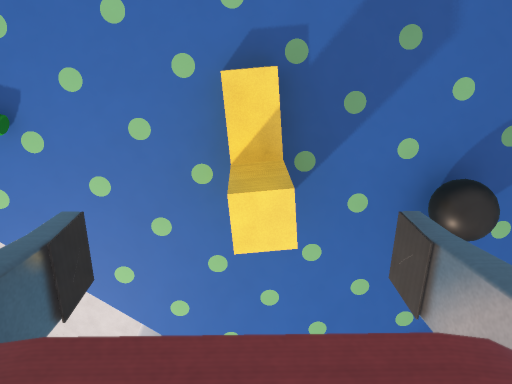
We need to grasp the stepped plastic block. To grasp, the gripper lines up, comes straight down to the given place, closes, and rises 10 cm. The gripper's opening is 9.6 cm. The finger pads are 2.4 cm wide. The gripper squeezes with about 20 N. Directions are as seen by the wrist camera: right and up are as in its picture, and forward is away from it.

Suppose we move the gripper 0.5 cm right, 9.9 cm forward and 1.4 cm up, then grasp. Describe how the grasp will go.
It's held firmly, and lifts cleanly.

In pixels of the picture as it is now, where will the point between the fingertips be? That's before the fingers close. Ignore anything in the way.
(257, 197)

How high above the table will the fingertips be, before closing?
3.5 cm

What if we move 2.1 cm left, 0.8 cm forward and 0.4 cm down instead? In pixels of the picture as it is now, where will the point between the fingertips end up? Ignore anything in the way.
(182, 253)
